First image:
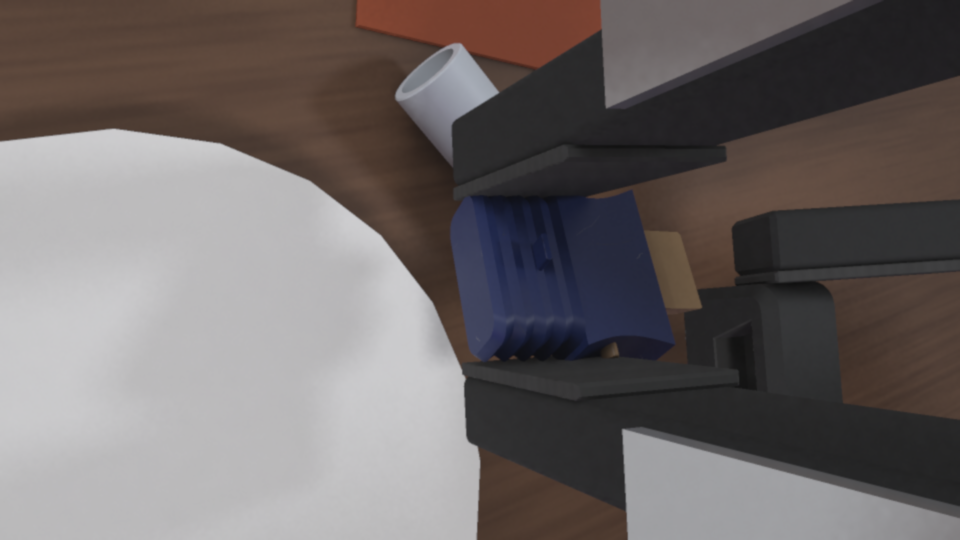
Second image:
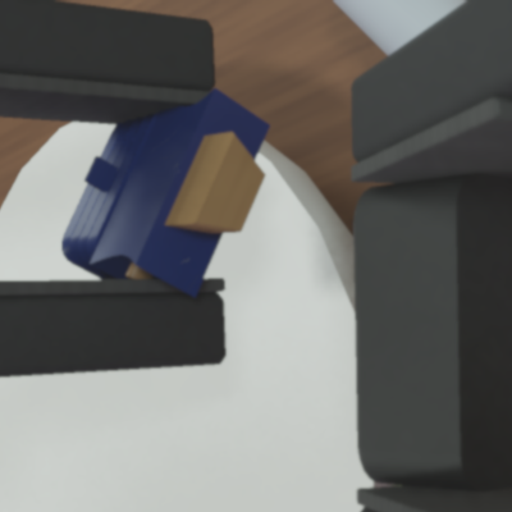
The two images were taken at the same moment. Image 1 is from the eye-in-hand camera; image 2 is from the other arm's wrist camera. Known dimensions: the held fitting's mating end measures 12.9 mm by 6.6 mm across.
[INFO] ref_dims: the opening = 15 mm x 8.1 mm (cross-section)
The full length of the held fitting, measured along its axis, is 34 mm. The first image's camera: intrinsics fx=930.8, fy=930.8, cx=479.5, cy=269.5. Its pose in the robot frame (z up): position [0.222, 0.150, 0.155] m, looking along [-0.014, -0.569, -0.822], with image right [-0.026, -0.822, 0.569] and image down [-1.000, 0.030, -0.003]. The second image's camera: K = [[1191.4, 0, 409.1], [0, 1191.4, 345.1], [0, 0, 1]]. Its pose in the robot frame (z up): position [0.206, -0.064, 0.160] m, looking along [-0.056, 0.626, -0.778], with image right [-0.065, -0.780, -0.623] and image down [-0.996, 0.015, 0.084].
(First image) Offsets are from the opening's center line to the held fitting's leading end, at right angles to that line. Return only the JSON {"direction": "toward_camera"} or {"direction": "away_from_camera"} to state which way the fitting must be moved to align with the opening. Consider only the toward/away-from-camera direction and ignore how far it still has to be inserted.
{"direction": "away_from_camera"}
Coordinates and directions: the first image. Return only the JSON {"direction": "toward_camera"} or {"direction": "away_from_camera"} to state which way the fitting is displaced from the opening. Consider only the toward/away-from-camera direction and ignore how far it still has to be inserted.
{"direction": "toward_camera"}
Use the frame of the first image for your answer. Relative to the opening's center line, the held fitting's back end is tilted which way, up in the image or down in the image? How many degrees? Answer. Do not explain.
Up, 4.7°
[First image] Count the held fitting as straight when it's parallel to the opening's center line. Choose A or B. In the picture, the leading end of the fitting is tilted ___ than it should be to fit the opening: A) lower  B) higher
A
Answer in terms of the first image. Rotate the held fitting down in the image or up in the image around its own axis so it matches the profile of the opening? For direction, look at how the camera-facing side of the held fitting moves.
Down
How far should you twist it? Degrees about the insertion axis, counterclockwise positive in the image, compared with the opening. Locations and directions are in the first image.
-24.6
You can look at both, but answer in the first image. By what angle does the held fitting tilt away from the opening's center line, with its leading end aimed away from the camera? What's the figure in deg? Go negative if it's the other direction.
-11.1
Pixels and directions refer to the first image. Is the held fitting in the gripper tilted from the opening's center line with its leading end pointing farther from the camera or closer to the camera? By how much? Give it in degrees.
Closer, 11.1°
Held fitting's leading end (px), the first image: (680, 280)
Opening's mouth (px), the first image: (734, 366)
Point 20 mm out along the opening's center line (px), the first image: (647, 377)
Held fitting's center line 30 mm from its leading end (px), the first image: (497, 274)
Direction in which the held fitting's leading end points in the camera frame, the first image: [0.93, 0.03, 0.38]
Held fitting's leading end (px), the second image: (234, 190)
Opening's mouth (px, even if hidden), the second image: (391, 304)
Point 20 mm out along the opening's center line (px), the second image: (274, 309)
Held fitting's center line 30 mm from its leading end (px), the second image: (127, 198)
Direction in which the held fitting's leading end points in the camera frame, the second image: [0.63, 0.06, -0.78]
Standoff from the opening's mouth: 18.9 mm
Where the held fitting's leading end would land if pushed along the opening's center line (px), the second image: (346, 174)
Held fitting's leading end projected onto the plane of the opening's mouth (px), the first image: (763, 276)
